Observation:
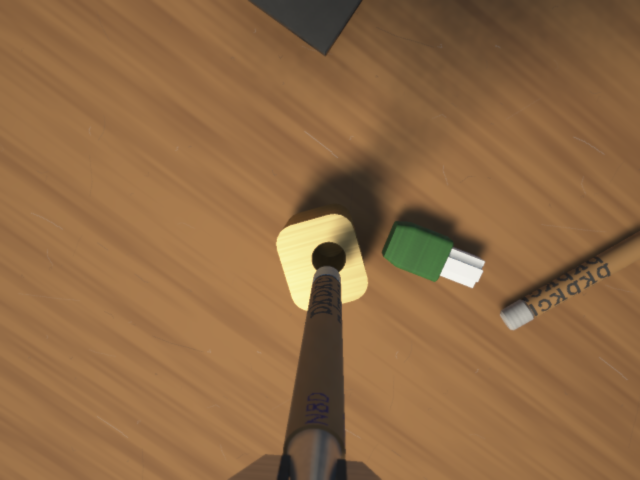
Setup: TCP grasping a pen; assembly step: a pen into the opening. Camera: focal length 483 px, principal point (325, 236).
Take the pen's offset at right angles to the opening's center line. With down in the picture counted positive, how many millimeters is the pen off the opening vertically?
4 mm
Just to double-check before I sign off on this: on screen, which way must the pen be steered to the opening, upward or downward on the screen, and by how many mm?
Upward, 4 mm
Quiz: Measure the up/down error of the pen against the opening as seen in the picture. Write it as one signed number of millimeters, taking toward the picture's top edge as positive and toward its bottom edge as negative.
-4 mm
